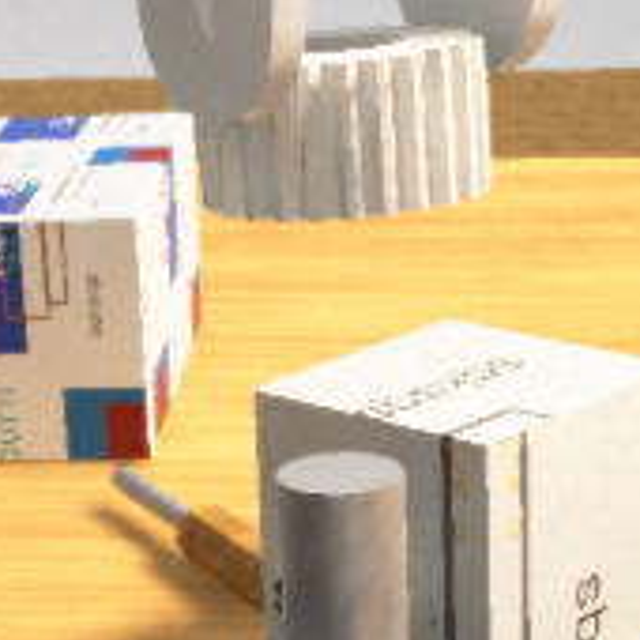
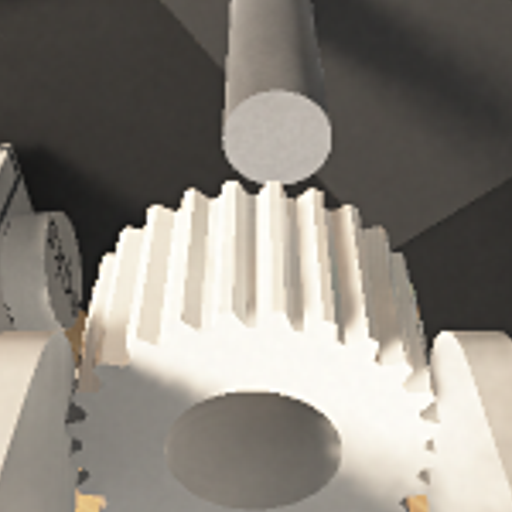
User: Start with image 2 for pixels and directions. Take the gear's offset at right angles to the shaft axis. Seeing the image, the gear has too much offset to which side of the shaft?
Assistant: The left
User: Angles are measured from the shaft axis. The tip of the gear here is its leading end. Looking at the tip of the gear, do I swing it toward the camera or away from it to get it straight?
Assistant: Away
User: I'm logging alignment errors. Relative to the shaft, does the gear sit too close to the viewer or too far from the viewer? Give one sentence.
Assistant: It sits too far from the viewer.
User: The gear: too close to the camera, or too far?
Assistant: Too far
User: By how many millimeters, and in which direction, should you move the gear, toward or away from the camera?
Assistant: 1.0 mm toward the camera
